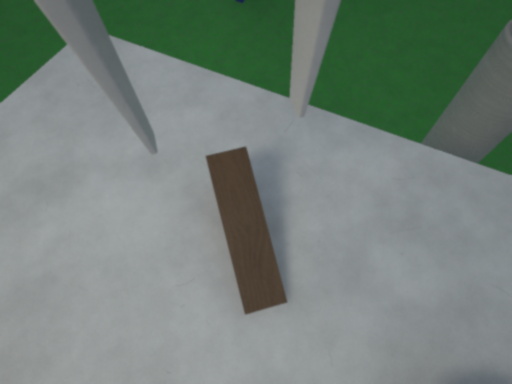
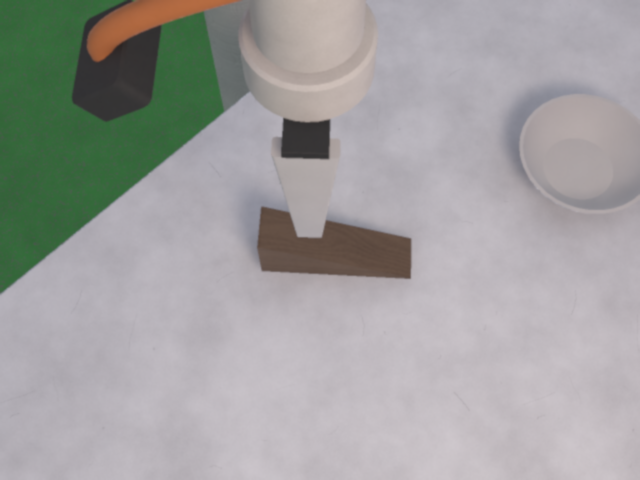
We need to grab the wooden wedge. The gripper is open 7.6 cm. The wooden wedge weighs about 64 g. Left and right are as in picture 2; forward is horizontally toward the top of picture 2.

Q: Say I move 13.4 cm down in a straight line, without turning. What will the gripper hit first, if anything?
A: The table
